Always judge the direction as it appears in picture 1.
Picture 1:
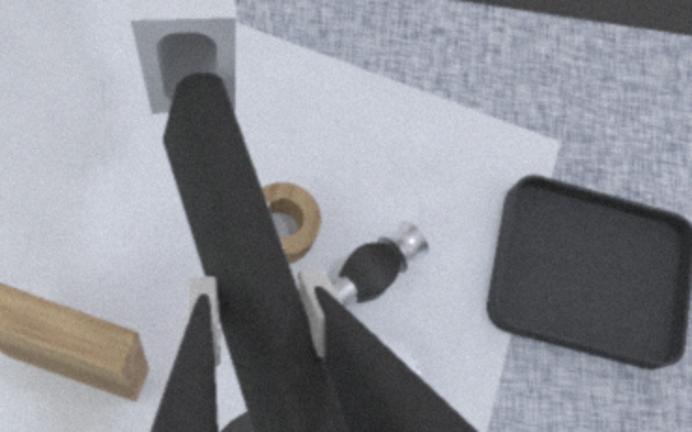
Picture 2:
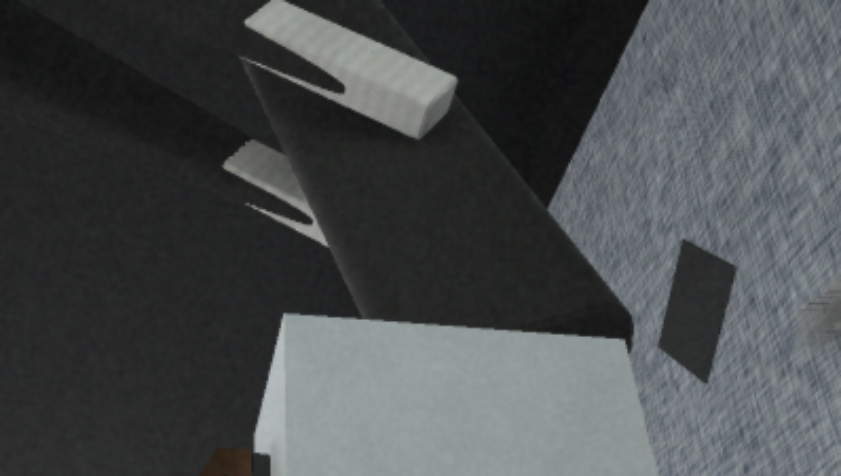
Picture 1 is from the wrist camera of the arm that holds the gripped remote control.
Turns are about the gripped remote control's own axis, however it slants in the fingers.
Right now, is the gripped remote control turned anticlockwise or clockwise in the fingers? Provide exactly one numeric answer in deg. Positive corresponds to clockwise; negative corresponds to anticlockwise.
17
